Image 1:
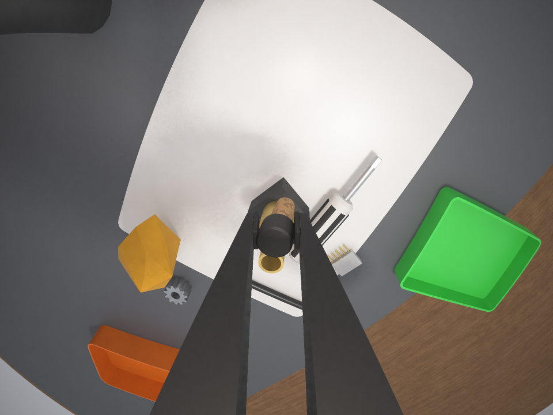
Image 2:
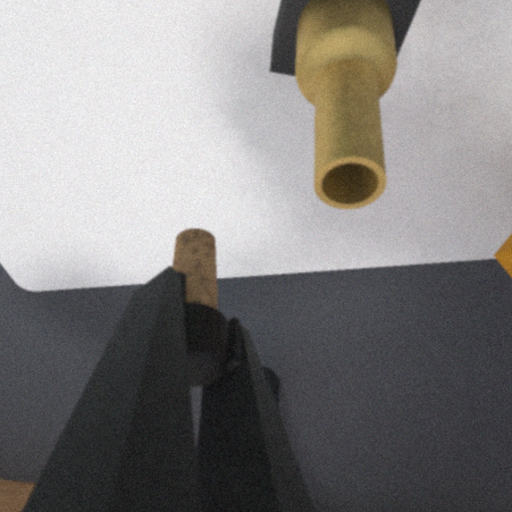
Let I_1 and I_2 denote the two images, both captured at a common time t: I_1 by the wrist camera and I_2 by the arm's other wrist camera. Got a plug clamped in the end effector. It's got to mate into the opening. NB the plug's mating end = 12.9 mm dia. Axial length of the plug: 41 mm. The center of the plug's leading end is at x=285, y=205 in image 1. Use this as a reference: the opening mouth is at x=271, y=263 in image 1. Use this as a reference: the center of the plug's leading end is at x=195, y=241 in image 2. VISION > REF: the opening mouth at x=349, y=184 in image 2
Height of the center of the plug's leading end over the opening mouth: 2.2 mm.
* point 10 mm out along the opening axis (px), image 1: x=269, y=272
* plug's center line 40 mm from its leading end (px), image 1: x=273, y=242
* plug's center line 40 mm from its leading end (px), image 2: x=189, y=369
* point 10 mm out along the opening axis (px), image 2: x=350, y=213
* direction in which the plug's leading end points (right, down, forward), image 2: [0.04, -0.81, 0.58]
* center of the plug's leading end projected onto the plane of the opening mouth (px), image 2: x=196, y=235
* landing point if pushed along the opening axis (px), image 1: x=285, y=204
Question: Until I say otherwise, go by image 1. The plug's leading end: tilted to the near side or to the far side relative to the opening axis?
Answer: near side
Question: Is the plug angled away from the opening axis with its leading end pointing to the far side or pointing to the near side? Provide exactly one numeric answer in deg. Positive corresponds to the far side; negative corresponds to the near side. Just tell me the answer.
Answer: -2.7
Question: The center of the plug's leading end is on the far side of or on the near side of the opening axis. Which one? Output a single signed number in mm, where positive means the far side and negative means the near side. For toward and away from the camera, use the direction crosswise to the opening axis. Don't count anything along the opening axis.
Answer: -44.6
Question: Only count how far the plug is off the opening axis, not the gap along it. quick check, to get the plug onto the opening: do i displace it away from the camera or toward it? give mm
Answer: away from the camera, 44.6 mm
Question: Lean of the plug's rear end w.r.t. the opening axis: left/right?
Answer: left
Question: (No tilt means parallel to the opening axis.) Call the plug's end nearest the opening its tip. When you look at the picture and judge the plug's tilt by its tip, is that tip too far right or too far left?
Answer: The tip is too far right.
